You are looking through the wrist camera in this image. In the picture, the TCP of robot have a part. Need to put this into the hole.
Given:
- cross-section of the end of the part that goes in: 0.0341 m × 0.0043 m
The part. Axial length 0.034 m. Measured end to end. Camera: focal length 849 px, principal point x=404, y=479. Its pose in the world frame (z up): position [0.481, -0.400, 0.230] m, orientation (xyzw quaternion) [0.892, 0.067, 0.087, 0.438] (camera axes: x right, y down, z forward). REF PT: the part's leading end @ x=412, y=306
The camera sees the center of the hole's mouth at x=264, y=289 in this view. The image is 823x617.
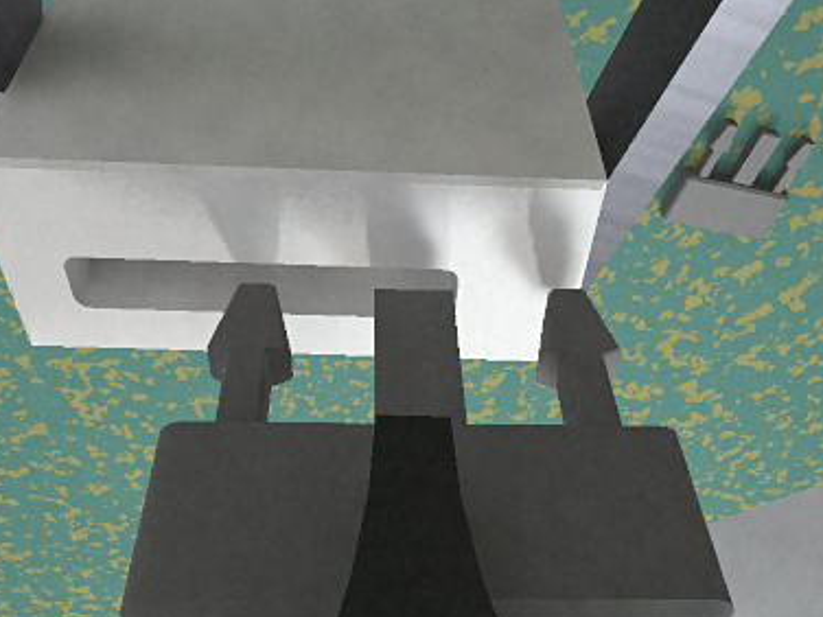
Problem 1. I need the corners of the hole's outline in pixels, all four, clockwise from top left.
x=60, y=256, x=460, y=270, x=454, y=319, x=76, y=307
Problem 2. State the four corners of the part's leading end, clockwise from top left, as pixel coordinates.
x=236, y=283, x=587, y=289, x=578, y=327, x=241, y=322
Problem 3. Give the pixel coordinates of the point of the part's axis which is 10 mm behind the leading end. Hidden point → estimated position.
x=416, y=382
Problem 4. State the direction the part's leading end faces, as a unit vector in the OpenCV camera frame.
[-0.03, -0.76, 0.65]
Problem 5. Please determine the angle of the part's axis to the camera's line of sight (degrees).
38°
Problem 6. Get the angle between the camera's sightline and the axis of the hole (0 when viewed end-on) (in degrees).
39°
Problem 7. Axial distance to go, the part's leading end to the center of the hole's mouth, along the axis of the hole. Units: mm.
3.1 mm
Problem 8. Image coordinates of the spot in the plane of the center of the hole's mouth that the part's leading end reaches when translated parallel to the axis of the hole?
x=412, y=284
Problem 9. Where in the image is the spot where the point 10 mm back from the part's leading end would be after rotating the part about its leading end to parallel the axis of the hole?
x=413, y=385
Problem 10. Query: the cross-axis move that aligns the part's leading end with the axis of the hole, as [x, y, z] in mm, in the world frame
[-13.2, -3.2, -1.3]
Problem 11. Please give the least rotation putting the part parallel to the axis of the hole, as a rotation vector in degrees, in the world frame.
[2, -1, 0]
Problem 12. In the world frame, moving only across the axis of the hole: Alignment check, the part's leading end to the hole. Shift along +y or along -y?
-y
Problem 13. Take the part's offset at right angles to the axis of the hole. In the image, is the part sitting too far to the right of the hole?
Yes
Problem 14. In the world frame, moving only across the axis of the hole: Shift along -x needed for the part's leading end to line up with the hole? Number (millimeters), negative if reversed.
13.2
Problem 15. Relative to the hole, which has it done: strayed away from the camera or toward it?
toward
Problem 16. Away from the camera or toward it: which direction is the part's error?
Toward the camera.
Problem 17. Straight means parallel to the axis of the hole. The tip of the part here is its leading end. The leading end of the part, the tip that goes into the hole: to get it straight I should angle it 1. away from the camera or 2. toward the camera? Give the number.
2
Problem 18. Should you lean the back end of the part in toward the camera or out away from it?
away
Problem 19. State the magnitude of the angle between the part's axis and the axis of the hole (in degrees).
2°
